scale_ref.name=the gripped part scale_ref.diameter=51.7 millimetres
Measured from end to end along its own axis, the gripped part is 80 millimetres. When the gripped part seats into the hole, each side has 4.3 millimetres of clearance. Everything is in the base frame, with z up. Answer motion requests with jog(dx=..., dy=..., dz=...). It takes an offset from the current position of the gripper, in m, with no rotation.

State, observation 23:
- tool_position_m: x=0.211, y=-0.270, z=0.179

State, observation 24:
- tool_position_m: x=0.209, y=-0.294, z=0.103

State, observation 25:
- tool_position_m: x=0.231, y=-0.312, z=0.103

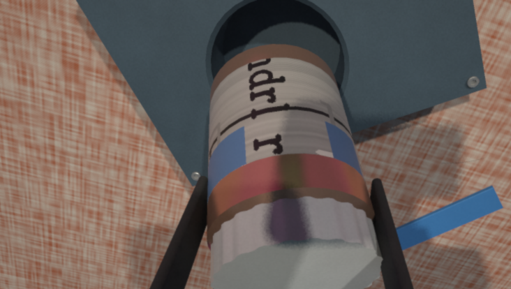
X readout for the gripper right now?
0.231
